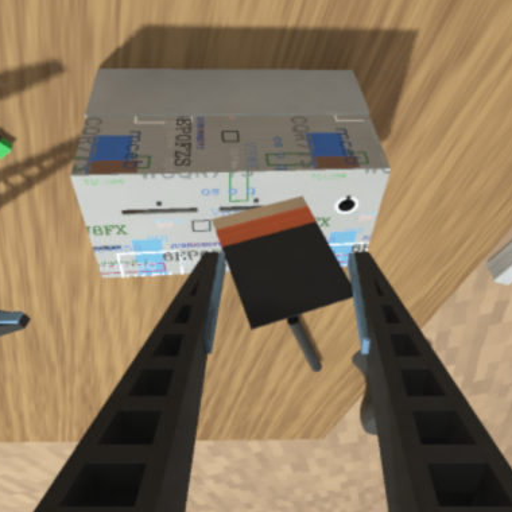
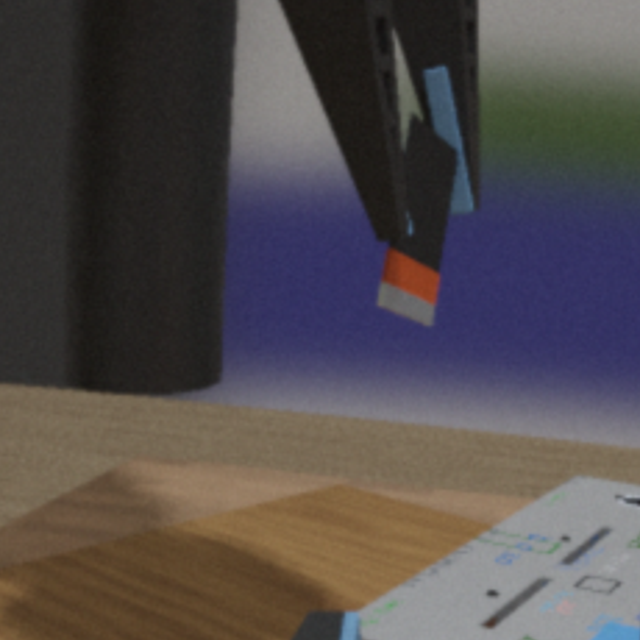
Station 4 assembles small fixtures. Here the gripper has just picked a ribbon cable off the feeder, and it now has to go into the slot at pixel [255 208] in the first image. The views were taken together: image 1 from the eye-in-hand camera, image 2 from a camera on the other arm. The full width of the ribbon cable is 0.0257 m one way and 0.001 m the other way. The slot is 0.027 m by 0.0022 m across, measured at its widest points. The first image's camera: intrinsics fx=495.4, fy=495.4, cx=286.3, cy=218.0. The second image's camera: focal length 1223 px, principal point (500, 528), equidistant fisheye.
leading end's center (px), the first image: (258, 208)
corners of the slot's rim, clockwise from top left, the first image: (219, 207), (291, 205), (291, 209), (219, 211)
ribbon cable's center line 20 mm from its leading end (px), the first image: (283, 263)
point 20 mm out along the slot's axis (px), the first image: (260, 248)
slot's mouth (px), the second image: (587, 543)
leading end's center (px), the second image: (405, 315)
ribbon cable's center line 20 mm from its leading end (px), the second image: (423, 209)
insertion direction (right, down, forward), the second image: [-0.08, 0.96, 0.28]
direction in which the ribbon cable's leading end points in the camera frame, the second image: [-0.16, 0.99, 0.06]
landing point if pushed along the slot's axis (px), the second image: (394, 513)
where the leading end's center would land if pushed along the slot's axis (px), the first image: (248, 126)
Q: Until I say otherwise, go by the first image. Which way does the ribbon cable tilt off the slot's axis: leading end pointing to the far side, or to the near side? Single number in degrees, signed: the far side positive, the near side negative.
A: -1
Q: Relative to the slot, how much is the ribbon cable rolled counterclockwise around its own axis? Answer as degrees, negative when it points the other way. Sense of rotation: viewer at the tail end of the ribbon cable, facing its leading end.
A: 4
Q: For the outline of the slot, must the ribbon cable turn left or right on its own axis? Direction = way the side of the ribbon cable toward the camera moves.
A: right
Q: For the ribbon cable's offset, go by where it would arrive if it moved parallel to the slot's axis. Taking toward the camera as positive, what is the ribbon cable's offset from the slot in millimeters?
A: 37.4 mm
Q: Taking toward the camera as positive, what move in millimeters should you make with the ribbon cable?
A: -37.4 mm
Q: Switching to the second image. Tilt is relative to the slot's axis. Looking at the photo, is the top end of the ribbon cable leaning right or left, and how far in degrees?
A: Right, 4°
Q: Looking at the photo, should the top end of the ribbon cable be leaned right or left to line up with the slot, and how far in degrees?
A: Left, 4°
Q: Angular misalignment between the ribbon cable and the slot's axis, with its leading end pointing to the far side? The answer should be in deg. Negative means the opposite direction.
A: -13
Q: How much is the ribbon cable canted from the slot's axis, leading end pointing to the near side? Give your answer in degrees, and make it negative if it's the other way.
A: 13
